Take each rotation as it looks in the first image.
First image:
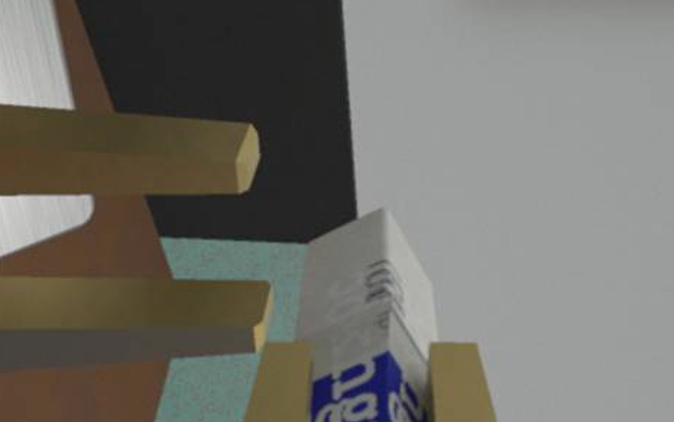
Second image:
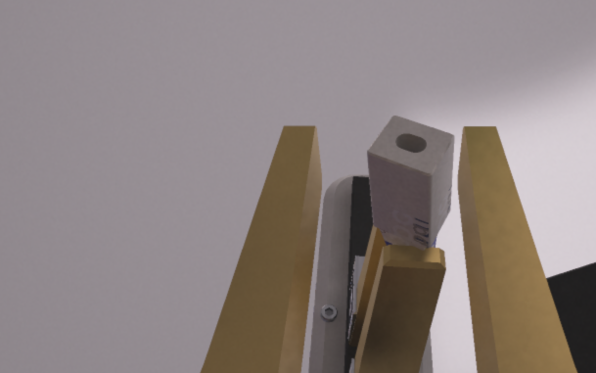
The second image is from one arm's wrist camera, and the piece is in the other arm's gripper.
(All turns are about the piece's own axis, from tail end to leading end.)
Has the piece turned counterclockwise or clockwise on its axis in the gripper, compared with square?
counterclockwise
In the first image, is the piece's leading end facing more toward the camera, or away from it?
away
